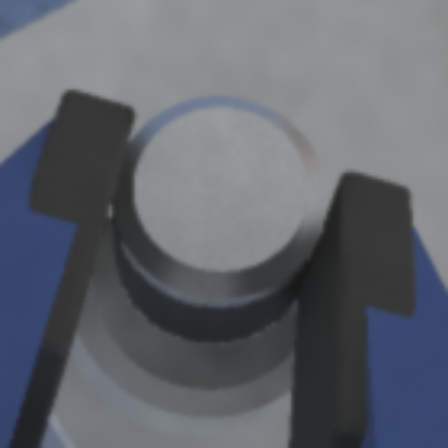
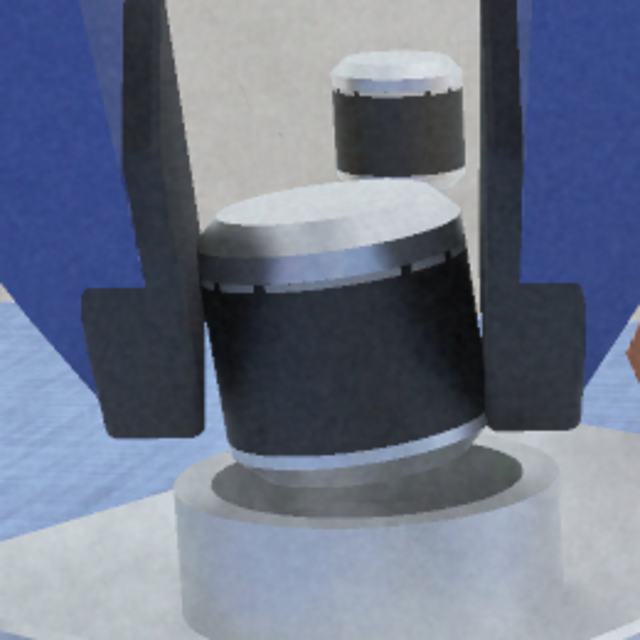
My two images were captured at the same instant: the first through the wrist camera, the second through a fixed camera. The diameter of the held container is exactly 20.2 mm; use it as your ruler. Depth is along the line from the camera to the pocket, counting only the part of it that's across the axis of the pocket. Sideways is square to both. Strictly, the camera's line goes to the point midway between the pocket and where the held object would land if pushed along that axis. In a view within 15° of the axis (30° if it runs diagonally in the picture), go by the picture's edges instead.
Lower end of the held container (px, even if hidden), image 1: [212, 254]
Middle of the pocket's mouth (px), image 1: [208, 274]
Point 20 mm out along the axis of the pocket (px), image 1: [237, 217]
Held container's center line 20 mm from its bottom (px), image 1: [221, 188]
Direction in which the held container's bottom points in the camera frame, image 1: [-0.12, 0.45, 0.88]
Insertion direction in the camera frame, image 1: [-0.22, 0.42, 0.88]
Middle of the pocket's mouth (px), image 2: [368, 476]
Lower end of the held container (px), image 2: [366, 457]
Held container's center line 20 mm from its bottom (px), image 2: [324, 204]
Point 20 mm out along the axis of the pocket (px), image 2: [354, 220]
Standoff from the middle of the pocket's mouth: 1 mm
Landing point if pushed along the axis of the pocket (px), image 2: [366, 469]
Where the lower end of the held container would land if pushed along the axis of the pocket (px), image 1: [211, 257]

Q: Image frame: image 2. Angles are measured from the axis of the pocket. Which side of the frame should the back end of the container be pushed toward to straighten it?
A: Right

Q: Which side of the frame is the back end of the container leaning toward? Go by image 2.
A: Left

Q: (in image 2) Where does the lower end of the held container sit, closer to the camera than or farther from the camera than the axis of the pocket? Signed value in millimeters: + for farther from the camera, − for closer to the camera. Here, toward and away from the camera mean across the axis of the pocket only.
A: +2

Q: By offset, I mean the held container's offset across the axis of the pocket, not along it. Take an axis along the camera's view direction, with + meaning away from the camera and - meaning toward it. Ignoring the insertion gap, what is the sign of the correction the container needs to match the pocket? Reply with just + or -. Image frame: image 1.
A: -
